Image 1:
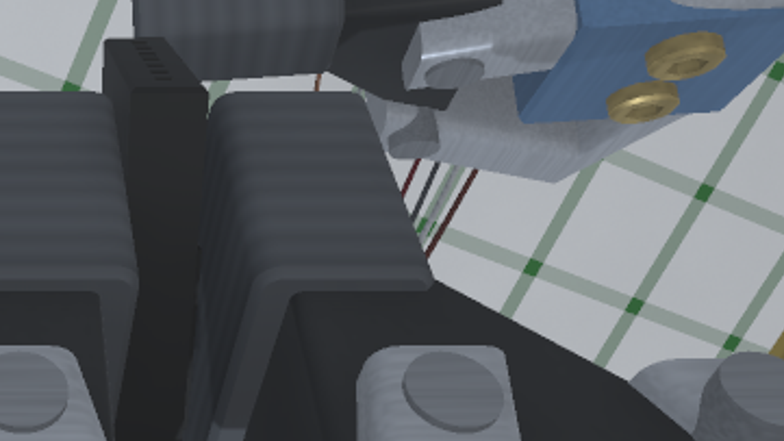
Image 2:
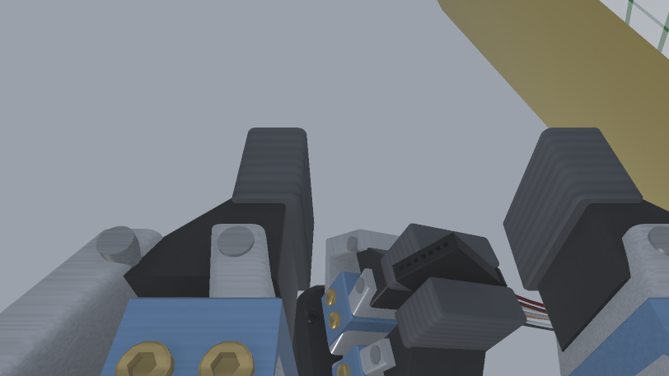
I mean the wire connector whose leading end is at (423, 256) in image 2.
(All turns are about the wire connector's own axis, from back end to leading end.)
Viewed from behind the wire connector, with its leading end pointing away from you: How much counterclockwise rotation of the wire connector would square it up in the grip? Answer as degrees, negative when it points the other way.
-2
